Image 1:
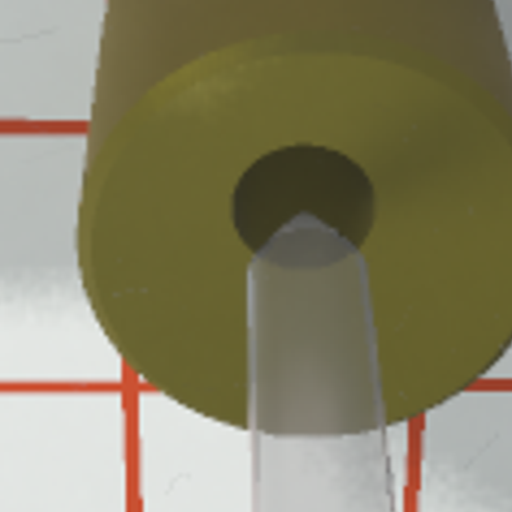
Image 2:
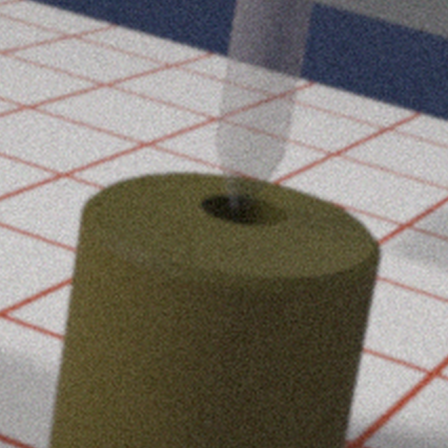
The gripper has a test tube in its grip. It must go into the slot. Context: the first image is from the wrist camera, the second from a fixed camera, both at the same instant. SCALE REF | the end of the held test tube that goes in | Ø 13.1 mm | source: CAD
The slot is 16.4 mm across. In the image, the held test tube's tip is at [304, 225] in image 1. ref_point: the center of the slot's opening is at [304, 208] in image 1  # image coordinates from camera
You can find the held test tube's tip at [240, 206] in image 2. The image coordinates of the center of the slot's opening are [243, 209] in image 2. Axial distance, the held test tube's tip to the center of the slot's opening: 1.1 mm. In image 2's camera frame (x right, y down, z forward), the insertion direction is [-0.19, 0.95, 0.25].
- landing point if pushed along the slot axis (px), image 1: [304, 220]
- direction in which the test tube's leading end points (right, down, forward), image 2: [-0.19, 0.95, 0.25]
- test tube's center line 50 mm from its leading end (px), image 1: [322, 498]
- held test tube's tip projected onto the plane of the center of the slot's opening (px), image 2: [239, 211]
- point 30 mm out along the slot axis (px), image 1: [314, 356]
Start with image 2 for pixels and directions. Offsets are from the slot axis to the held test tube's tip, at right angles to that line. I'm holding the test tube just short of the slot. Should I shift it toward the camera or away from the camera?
I should shift it away from the camera.
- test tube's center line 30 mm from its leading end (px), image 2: [266, 52]
